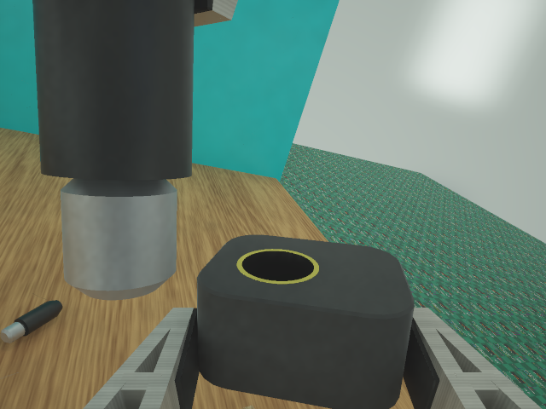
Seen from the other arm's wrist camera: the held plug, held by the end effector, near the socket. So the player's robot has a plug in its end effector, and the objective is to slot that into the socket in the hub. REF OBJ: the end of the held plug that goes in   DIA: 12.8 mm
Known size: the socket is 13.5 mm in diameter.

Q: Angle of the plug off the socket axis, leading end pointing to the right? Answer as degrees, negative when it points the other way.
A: -1

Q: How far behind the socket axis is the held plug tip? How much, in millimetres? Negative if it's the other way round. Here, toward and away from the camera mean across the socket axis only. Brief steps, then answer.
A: Leading end at [123, 285], socket at [278, 264]
Gap along the axis ≈ 6.2 mm
Pushed straight in, it lands at [126, 329]
Its miss has a component of 57.9 px toward the viewer
Scale that way ≈ 3.08 px/mm
Offset = 57.9 / 3.08 = 18.8 mm
=> -18.8

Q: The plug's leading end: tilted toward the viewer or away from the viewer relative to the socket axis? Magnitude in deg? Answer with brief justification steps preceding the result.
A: If it were straight, the plug would be seen about 64° from end-on
It's seen about 69° from end-on
Its rear end leans 69 - 64 = 5° away from the viewer, so its leading end points toward the viewer
=> toward, 5 degrees
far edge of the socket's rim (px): [272, 250]
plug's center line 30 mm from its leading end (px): [119, 30]
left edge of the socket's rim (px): [242, 265]
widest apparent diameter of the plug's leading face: 77 px
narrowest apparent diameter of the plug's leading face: 26 px
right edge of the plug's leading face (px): [160, 285]
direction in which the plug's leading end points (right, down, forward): [-0.05, 0.99, 0.15]
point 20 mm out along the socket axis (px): [283, 158]
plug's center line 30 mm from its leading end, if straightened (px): [105, 22]
